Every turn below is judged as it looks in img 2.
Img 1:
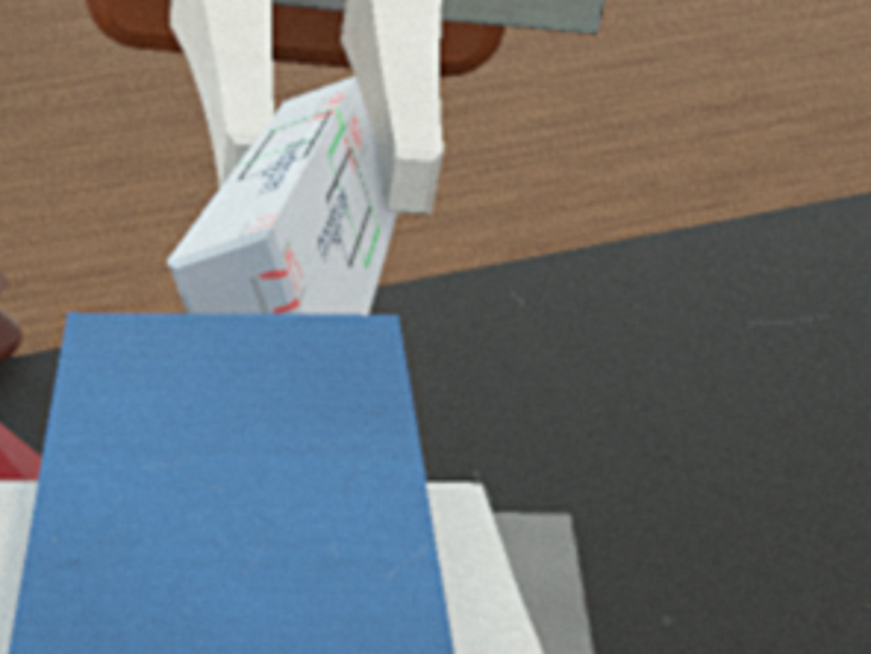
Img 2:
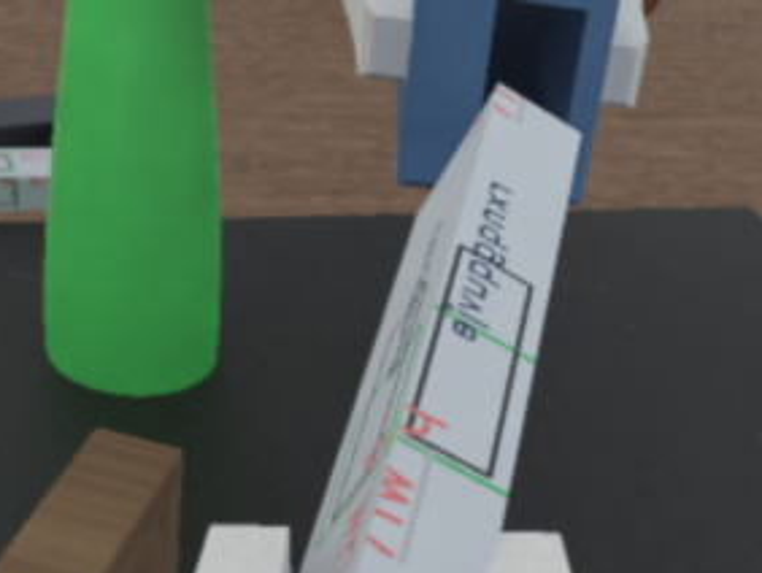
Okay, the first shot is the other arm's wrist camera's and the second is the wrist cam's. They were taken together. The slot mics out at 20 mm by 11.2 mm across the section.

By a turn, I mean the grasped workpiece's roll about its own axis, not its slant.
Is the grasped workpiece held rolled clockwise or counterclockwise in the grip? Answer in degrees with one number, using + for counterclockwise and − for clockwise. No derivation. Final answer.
-26
